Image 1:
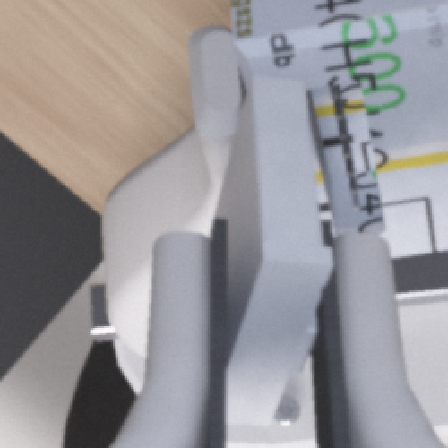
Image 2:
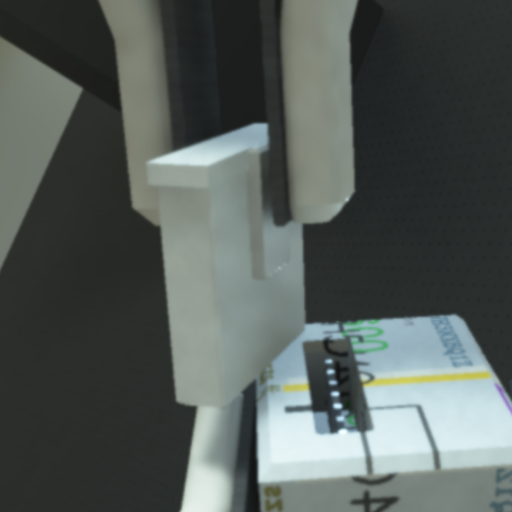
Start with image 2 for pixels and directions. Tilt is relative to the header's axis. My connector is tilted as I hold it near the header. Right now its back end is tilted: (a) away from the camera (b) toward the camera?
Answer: a
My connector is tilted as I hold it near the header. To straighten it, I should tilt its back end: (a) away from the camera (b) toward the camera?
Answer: b
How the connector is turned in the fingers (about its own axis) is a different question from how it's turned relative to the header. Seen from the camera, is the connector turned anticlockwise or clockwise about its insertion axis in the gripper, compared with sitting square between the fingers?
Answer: Clockwise
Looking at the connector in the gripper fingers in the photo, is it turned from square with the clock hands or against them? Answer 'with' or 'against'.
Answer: with
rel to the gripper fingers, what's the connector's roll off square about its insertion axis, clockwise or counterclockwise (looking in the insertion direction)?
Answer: clockwise
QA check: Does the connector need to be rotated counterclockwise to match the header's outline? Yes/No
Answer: Yes
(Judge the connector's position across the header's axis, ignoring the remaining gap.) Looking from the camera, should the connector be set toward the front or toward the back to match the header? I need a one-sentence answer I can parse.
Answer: It should be set toward the front.
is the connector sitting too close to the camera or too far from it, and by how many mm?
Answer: too far from the camera, 3.9 mm
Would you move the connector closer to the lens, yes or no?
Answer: Yes
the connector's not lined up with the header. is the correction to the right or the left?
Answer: to the right
